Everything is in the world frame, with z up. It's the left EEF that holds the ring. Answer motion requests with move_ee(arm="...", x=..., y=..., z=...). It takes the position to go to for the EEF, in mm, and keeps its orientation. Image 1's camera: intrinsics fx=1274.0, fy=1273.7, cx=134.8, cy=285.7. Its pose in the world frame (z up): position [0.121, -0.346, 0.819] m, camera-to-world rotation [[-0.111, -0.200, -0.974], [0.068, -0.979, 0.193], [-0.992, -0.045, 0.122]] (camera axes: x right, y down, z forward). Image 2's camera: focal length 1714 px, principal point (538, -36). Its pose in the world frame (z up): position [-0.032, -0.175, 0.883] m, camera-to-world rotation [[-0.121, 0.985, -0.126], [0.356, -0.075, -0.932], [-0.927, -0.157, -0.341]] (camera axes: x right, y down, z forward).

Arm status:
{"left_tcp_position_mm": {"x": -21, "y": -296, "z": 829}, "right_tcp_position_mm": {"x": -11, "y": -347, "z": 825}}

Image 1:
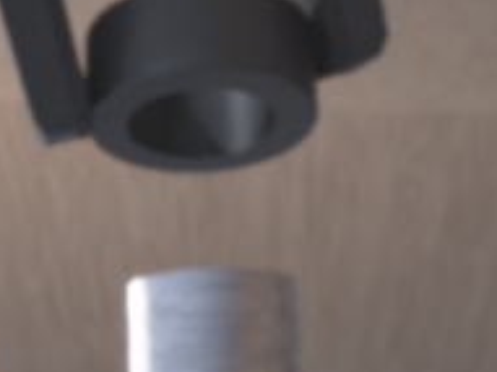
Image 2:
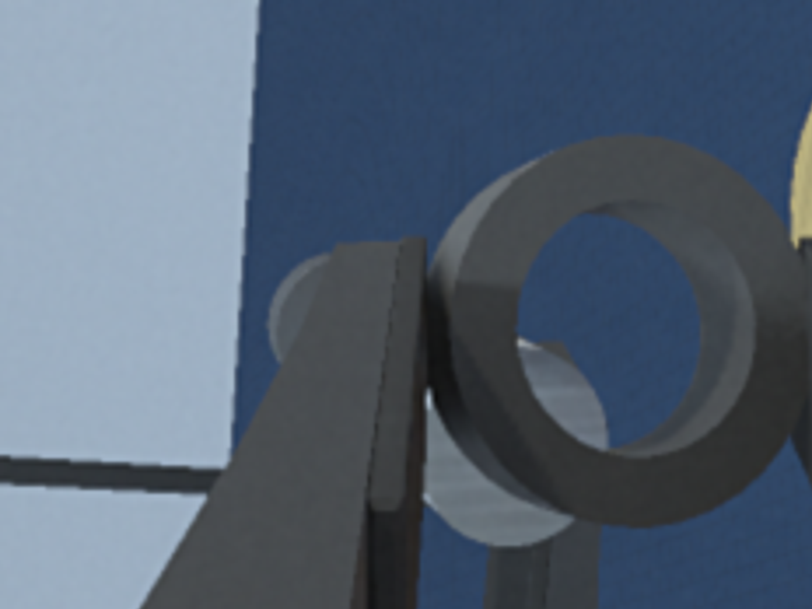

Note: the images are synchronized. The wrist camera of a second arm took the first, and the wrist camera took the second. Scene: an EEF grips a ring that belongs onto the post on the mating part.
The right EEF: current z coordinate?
825 mm
